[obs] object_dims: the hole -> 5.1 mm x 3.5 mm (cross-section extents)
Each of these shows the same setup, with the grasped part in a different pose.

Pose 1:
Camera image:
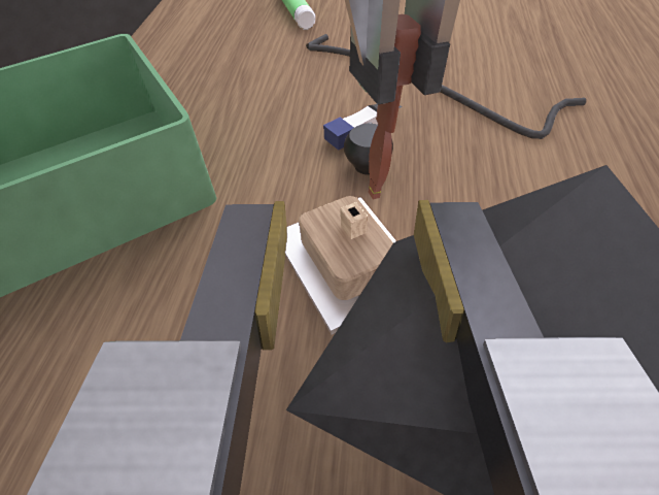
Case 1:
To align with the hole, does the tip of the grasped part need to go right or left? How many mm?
left, 8.2 mm
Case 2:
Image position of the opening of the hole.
x=353, y=211
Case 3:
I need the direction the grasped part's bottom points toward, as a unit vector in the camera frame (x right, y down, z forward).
[-0.04, 0.65, 0.76]

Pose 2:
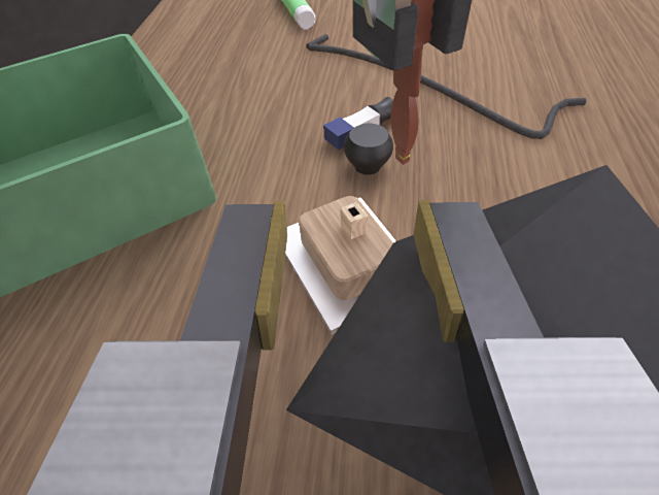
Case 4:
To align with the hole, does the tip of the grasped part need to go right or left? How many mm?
left, 18.3 mm
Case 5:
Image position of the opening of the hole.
x=353, y=211
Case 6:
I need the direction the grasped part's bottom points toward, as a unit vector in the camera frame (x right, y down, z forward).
[0.11, 0.51, 0.85]

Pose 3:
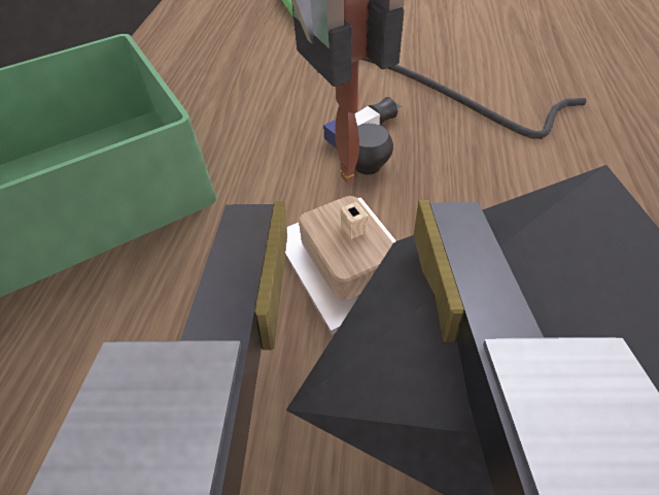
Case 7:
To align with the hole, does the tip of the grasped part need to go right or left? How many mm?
right, 2.6 mm
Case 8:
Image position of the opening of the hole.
x=353, y=211
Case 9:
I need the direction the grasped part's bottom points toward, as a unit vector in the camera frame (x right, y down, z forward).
[0.04, 0.59, 0.81]

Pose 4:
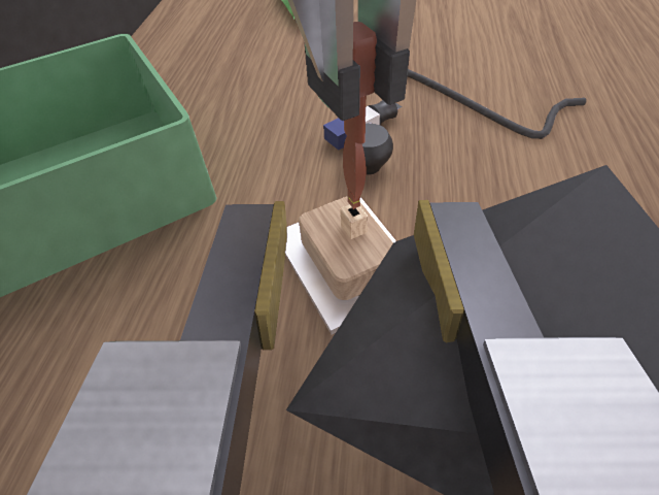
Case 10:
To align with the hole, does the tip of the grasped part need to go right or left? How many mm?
0.0 mm
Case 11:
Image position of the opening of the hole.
x=353, y=211
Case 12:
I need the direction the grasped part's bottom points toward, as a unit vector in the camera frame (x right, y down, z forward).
[0.04, 0.62, 0.78]

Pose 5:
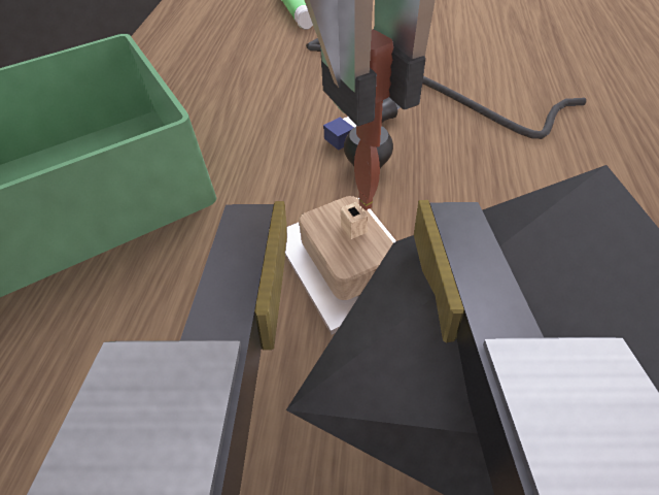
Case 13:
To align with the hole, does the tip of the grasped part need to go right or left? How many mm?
left, 4.8 mm
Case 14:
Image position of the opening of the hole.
x=353, y=211
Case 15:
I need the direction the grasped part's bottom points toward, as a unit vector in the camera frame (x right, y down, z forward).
[0.04, 0.62, 0.78]

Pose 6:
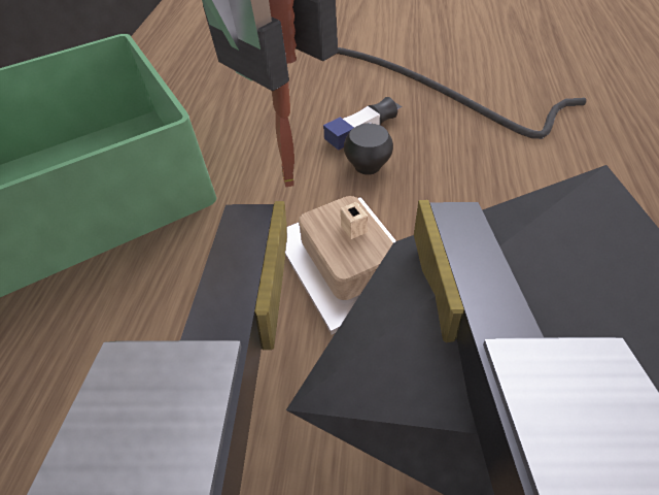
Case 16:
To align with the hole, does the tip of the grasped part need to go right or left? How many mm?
right, 25.0 mm
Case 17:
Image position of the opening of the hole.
x=353, y=211
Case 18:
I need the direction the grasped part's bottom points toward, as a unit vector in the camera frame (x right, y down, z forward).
[-0.02, 0.56, 0.83]
